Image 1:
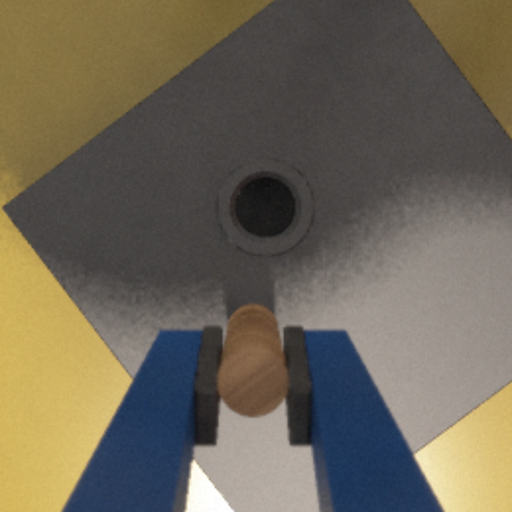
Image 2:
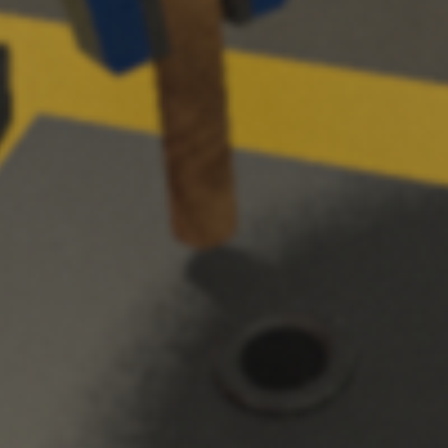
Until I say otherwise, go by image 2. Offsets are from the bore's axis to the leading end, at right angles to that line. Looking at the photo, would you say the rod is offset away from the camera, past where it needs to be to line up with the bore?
Yes

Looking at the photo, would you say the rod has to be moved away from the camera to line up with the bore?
No

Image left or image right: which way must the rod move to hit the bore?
Image right

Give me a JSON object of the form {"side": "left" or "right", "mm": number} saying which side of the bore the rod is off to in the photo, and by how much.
{"side": "left", "mm": 7.6}

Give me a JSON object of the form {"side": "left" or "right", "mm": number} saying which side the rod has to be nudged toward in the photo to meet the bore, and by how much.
{"side": "right", "mm": 7.6}
